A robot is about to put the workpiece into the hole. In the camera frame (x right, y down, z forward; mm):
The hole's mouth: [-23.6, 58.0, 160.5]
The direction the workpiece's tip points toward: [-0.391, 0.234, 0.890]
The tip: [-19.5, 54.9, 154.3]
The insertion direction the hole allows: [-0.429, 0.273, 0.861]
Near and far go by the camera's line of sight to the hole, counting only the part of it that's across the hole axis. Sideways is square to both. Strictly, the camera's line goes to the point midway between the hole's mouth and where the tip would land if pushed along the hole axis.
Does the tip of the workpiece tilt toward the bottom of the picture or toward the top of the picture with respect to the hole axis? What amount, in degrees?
Up, 3 degrees

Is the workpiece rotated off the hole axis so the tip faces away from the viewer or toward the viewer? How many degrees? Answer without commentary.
Away, 2 degrees

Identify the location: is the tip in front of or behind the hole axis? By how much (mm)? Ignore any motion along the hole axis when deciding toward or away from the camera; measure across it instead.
Behind, 0.6 mm

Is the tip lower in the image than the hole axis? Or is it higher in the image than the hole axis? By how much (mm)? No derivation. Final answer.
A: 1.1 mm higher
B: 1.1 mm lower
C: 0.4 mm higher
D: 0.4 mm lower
A
